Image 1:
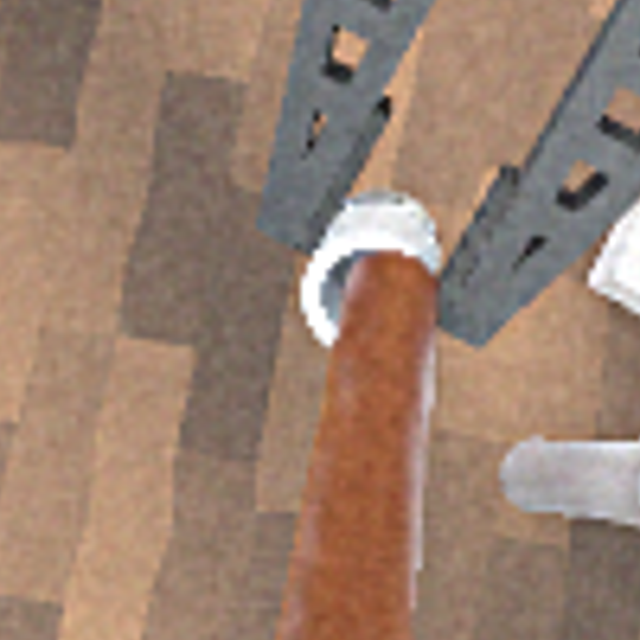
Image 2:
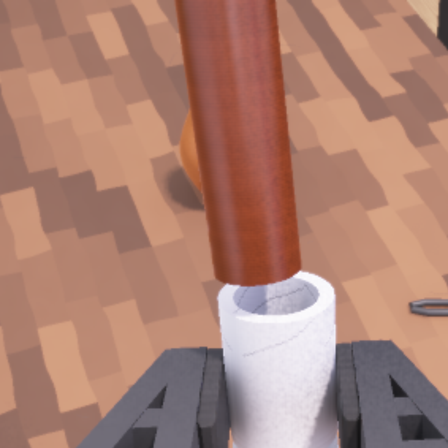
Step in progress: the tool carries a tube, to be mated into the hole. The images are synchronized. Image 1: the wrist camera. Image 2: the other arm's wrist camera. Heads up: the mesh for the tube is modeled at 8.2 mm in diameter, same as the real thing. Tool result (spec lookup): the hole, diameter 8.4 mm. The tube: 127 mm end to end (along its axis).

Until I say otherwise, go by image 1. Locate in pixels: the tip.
[391, 295]
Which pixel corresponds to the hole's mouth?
[368, 295]
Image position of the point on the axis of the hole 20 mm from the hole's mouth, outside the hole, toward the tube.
[355, 347]
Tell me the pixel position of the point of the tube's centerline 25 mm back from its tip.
[377, 393]
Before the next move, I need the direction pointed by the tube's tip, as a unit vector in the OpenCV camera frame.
[0.00, -0.26, 0.96]
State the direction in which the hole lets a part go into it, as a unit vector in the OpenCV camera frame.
[0.00, -0.17, 0.99]
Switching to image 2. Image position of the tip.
[258, 269]
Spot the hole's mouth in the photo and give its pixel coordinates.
[276, 295]
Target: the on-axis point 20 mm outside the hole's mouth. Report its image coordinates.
[263, 88]
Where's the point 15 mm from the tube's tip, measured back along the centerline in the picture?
[238, 106]
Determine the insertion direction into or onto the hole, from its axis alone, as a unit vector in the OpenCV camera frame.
[-0.01, 0.84, 0.55]
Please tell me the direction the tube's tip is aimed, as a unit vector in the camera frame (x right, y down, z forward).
[0.05, 0.88, 0.48]
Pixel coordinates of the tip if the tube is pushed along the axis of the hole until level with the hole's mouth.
[260, 304]
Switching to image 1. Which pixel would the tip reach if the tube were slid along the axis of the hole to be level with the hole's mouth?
[392, 286]
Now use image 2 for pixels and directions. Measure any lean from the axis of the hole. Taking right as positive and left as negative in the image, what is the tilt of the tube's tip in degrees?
2.6°
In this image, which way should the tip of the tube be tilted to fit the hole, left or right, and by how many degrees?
Left, 2.6 degrees
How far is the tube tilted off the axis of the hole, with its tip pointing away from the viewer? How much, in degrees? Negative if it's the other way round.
-5.1
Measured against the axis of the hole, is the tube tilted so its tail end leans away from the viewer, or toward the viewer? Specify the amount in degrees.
5.1 degrees away
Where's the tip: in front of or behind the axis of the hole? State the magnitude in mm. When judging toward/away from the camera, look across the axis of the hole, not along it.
1.7 mm in front
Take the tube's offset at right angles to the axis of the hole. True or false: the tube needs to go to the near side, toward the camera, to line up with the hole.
False
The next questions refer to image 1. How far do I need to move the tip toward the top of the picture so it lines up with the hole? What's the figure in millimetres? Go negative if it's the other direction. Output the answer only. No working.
-0.8
